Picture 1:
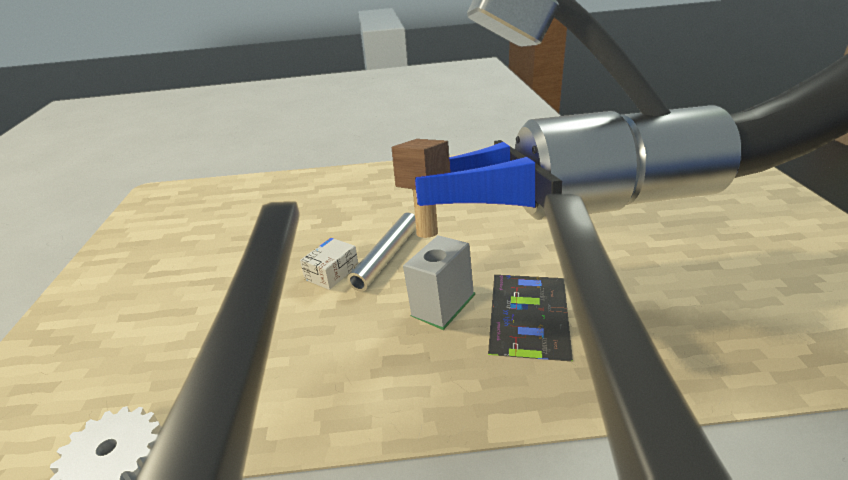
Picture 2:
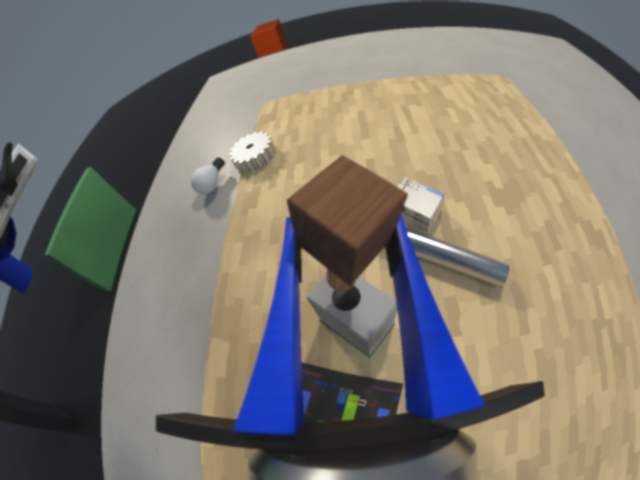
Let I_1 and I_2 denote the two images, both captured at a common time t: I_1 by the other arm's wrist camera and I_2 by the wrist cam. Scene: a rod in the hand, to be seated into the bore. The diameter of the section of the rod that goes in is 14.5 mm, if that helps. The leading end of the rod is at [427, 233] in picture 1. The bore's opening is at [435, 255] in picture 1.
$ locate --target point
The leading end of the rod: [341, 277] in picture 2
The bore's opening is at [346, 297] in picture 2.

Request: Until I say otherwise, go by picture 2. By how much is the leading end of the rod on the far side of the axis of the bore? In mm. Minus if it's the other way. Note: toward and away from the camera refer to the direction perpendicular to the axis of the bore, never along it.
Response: 3.2
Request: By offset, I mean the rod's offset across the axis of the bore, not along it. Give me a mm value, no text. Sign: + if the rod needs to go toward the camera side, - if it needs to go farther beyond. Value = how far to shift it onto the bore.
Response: 3.2
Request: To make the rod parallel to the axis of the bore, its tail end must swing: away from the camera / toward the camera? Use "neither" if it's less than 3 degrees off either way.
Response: Away
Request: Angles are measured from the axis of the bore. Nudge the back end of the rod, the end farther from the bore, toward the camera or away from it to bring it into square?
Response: Away from it
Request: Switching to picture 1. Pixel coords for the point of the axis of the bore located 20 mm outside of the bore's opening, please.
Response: [431, 230]
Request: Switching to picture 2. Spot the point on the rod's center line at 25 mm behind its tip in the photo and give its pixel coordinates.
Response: [343, 253]
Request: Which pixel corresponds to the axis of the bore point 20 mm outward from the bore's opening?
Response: [341, 282]
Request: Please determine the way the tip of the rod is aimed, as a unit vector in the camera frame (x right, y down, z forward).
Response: [0.03, 0.51, 0.86]
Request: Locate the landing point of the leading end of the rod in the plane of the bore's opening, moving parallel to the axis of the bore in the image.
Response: [345, 291]
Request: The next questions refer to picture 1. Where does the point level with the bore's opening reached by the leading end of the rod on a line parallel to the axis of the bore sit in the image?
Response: [430, 256]
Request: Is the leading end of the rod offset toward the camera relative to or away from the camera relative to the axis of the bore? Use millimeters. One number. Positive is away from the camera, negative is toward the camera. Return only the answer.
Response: -0.4
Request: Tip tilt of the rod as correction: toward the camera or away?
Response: As correction, the tip should be tilted 9.2° away from the camera.
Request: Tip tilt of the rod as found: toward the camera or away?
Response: As found, the tip is tilted 9.2° toward the camera.
